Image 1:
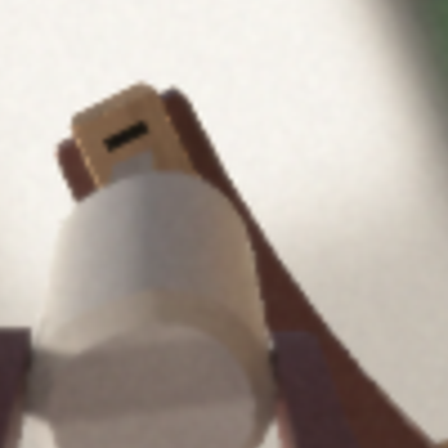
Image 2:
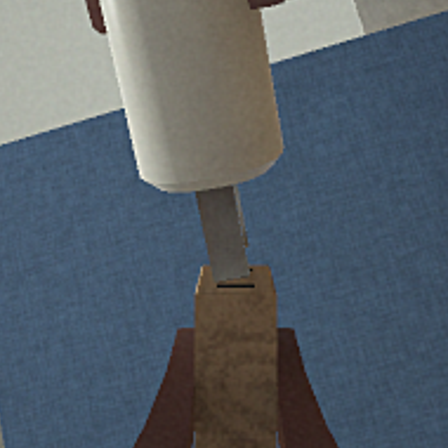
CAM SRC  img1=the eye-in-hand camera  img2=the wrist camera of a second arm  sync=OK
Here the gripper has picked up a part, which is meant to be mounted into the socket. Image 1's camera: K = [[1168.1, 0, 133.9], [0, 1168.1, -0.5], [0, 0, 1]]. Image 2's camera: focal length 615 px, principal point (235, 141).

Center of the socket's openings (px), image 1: (145, 175)
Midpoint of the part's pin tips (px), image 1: (152, 198)
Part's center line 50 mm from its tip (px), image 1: (150, 391)
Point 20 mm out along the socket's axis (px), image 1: (153, 190)
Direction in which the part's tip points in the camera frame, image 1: [0.02, -0.23, 0.97]
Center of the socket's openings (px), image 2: (235, 277)
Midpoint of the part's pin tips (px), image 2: (232, 263)
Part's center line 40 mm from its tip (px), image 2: (189, 45)
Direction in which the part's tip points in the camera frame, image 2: [0.18, 0.95, 0.24]
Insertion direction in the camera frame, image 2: [0.00, 1.00, 0.02]
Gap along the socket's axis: 3.4 mm
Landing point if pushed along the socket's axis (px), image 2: (232, 281)
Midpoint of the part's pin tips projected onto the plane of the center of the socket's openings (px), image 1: (150, 195)

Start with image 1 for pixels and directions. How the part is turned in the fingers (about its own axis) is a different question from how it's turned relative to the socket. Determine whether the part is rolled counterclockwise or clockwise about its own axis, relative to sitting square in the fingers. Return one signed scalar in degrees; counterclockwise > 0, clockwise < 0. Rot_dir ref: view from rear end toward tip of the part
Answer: 25

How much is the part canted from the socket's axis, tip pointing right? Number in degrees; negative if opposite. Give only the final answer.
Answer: 4

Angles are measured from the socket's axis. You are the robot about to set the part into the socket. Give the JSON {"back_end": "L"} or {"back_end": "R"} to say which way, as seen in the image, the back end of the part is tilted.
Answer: {"back_end": "L"}

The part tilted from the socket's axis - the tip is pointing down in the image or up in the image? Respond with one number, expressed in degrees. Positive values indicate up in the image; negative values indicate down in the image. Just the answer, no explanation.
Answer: 16

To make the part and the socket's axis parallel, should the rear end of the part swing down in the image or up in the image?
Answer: Up

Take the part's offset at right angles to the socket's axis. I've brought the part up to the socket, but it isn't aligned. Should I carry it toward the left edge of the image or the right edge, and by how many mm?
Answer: The left edge, 0.8 mm

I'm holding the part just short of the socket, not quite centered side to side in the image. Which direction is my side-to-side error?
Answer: Rightward.

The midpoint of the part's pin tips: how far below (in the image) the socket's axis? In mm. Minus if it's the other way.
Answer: 3.0
